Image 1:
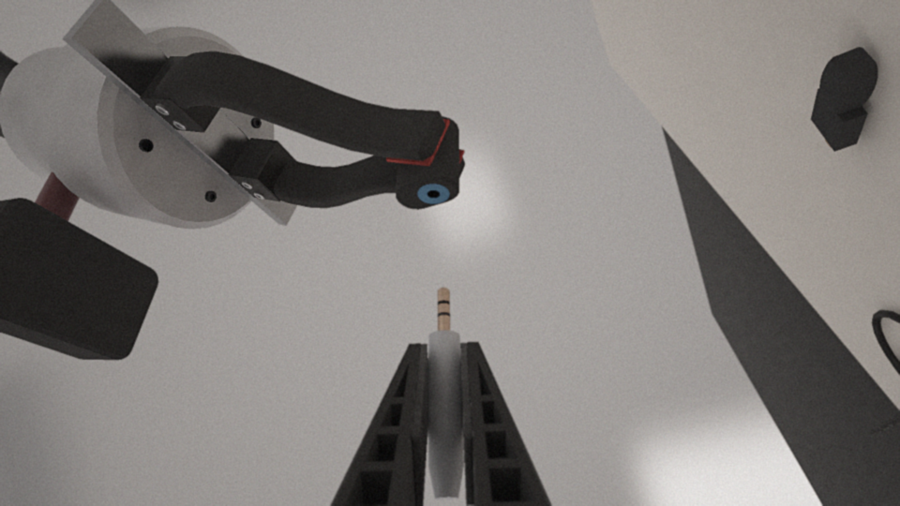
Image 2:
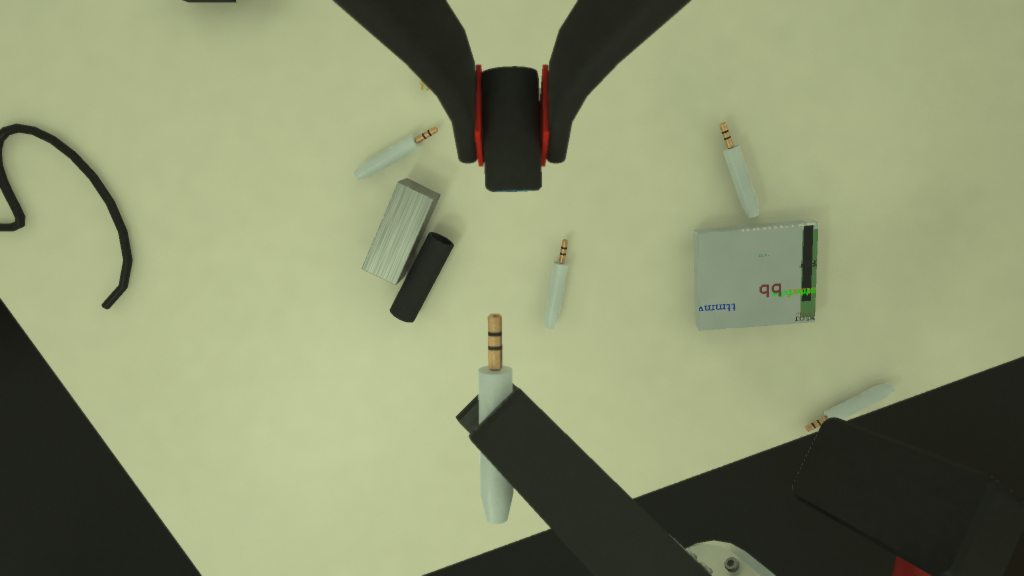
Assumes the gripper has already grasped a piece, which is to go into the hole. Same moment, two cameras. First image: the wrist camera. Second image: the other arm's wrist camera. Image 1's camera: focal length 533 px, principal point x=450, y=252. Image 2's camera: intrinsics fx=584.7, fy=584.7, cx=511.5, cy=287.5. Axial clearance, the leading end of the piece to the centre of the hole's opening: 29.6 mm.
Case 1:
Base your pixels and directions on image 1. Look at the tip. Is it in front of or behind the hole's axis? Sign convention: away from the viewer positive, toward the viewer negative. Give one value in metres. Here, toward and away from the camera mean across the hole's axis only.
0.0051

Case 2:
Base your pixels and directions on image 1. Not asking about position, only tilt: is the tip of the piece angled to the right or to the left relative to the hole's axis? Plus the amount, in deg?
Left, 1.1°

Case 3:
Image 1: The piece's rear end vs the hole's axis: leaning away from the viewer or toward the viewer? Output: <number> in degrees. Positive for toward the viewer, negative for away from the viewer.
-1.4
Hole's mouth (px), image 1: x=433, y=194
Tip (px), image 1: x=443, y=289
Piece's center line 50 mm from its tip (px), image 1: x=446, y=482
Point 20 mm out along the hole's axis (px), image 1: x=432, y=250
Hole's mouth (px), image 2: x=514, y=190
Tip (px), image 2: x=494, y=314
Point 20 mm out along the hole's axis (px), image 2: x=517, y=274
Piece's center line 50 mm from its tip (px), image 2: x=496, y=505
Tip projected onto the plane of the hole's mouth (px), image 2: x=489, y=191
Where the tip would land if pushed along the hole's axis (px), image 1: x=444, y=204

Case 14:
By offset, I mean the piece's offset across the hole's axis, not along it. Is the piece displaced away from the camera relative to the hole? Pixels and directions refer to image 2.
Yes

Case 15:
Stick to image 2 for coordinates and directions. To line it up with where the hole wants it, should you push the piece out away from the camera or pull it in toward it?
Pull in
